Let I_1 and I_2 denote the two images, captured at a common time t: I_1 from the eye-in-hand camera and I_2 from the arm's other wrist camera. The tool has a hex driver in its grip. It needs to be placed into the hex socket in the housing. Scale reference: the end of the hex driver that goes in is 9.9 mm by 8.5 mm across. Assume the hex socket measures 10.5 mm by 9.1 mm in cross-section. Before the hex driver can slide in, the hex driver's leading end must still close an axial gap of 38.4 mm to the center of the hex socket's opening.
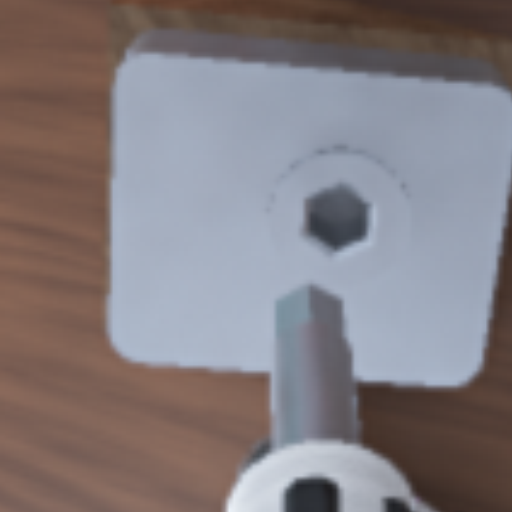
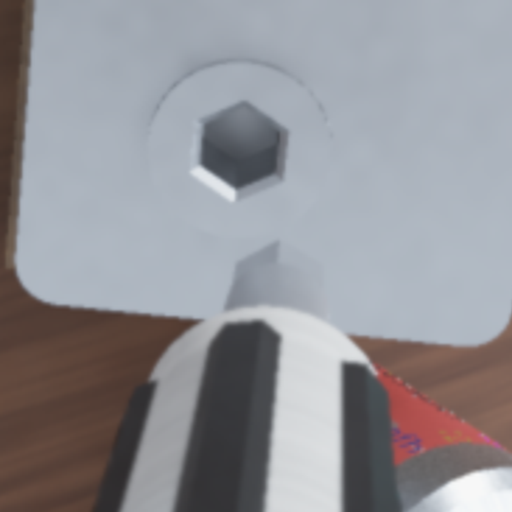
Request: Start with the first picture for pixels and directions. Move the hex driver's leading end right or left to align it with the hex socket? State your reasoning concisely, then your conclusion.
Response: Tip at [308, 314], hex socket at [339, 221]
Gap along the axis ≈ 38.4 mm
Pushed straight in, it lands at [308, 214]
Its miss has a component of 31.0 px left
Scale that way ≈ 6.58 px/mm
Offset = 31.0 / 6.58 = 4.7 mm
Final answer: Right
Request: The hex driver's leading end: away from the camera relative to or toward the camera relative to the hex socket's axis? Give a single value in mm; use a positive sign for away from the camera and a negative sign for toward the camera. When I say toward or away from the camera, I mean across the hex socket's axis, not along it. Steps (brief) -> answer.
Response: The first picture: tip at [308, 314], hex socket at [339, 221]
The second picture: tip at [279, 286], hex socket at [239, 151]
Let g be the gap along the axis, d the offset away from the first picture's camera, and s the offset to the right in the first picture
s ≈ -4.7 mm
In the first picture it looks 11.5 mm out along the axis: 0.33 g + 0.94 d + 0.03 s = 11.5
In the second picture it looks 13.0 mm out along the axis: 0.32 g - 0.95 d + 0.08 s = 13.0
Solving: g = 38.5 mm, d = -1.1 mm
Final answer: -1.1
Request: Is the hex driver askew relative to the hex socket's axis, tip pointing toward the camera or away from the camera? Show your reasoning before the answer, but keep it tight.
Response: If it were straight, the hex driver would be seen about 23° from end-on
It's seen about 30° from end-on
Its rear end leans 30 - 23 = 7° away from the camera, so its tip points toward the camera
Final answer: Toward
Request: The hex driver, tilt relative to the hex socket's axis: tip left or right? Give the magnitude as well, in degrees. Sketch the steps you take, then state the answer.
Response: Tip at [308, 314]
30 mm back along its center line: [317, 452]
If it were straight, that would be at [309, 423]
The difference has a component of 7.0 px right
At about 9.13 px/mm, that's 7.0 / 9.13 = 0.8 mm
Its rear end leans asin(0.8 / 30) = 2° that way, so its tip points left
Final answer: Left, 2°
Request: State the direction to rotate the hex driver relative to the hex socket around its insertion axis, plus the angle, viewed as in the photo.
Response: clockwise, 6°
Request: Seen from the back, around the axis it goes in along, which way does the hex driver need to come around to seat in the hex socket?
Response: Clockwise
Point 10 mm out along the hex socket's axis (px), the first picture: [341, 244]
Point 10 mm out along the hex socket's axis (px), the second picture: [237, 179]
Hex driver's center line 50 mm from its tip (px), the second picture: [260, 466]
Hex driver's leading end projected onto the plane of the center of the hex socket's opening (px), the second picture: [279, 160]
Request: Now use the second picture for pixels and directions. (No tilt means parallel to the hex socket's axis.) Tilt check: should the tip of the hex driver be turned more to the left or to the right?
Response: left
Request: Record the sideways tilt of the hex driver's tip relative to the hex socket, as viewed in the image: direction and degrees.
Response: Right, 2°
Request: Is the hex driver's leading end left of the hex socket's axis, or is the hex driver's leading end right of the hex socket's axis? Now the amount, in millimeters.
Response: Right, 4.8 mm
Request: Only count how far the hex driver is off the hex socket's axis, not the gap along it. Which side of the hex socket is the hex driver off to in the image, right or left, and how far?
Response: Right, 4.8 mm
